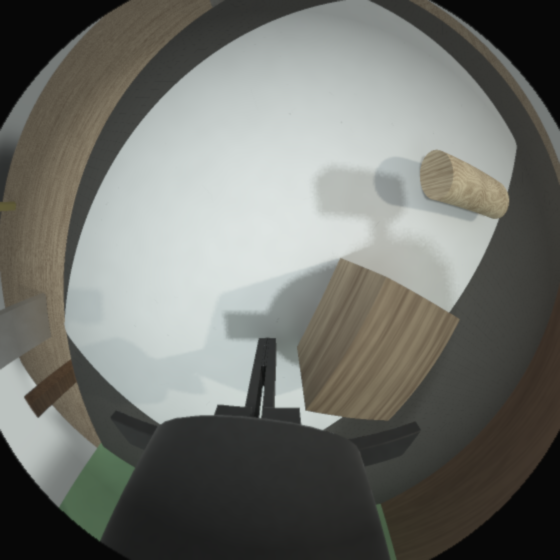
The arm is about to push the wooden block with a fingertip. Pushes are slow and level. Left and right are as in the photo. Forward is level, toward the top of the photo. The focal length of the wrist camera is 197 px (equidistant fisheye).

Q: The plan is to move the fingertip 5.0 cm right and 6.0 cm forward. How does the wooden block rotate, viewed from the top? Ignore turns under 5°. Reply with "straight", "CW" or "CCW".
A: CW
